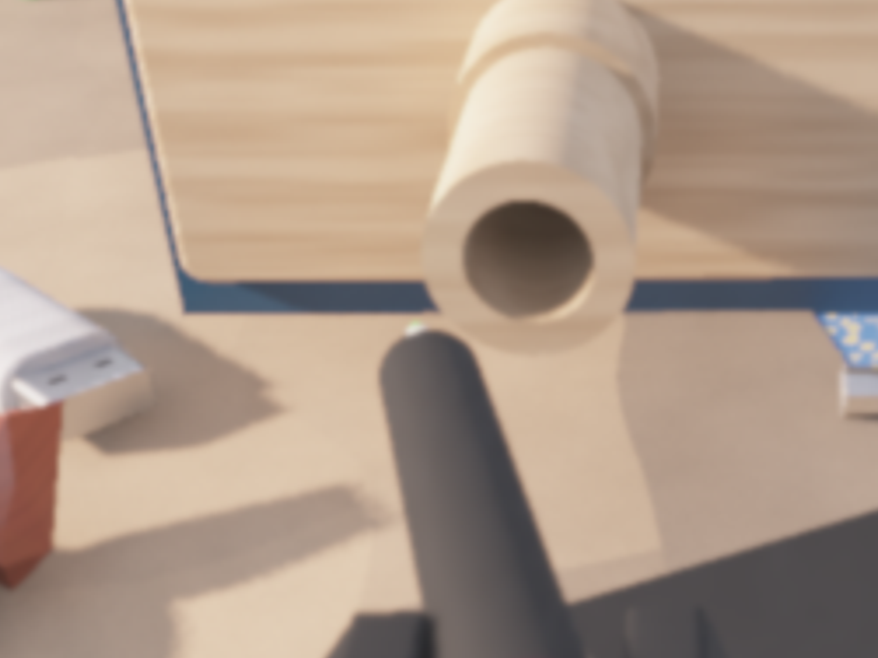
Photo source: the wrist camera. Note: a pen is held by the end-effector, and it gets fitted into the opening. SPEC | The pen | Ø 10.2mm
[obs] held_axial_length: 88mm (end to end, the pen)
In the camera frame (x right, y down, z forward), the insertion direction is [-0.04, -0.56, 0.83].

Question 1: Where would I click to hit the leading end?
(416, 327)

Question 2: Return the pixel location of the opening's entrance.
(528, 261)

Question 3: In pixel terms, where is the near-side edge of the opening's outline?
(544, 201)

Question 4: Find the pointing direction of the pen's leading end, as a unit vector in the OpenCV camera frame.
[-0.27, -0.44, 0.86]

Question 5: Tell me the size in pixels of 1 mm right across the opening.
9.2

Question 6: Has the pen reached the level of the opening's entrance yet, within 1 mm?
No

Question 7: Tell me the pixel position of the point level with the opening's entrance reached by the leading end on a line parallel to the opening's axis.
(426, 295)

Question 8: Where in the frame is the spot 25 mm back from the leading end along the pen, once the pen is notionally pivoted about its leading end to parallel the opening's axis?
(379, 447)

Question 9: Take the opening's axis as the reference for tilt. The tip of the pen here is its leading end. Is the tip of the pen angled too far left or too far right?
Too far left

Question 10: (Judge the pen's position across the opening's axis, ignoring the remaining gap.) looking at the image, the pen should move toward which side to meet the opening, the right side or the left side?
the right side

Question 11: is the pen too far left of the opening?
yes

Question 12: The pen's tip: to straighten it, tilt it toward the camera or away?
Toward, by 11°.

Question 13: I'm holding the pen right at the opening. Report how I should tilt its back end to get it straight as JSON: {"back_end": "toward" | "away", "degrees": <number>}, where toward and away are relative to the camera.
{"back_end": "away", "degrees": 11}

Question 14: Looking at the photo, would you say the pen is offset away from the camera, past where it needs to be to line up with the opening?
Yes
